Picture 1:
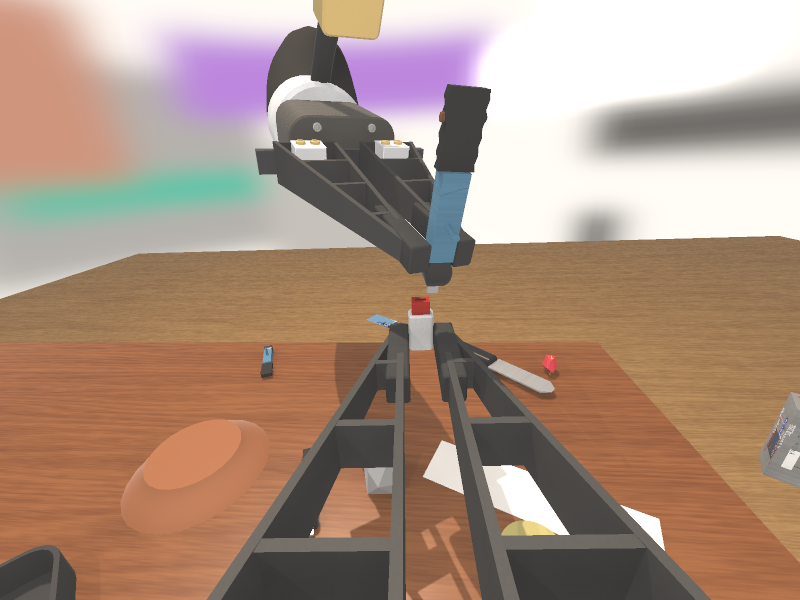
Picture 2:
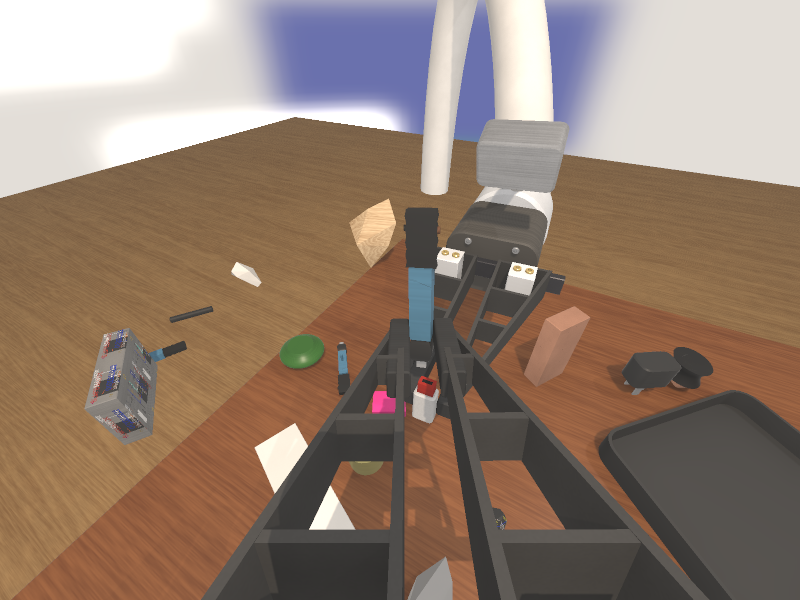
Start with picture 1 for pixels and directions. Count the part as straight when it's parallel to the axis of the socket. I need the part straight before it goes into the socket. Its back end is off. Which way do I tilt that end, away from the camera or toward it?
Away from the camera.
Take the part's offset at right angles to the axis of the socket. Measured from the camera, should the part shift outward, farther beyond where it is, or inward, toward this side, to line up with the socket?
Outward
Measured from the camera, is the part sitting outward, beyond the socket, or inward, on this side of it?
Inward
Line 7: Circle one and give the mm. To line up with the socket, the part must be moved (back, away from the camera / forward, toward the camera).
Back, away from the camera, 3 mm
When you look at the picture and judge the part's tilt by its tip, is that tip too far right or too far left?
The tip is too far left.
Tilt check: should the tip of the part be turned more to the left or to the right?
right
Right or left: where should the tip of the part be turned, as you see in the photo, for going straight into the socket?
right
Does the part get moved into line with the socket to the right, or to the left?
left
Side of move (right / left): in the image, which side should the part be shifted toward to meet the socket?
Left
